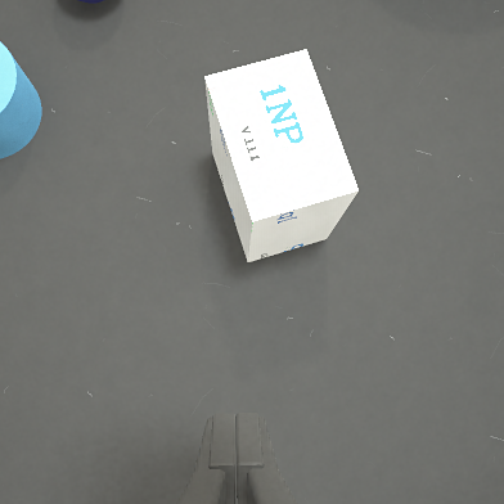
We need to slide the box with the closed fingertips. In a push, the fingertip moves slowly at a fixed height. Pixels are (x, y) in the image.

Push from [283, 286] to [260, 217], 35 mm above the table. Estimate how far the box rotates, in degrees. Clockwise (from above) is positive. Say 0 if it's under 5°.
14

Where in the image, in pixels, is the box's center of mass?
[273, 168]

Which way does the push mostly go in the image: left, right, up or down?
up
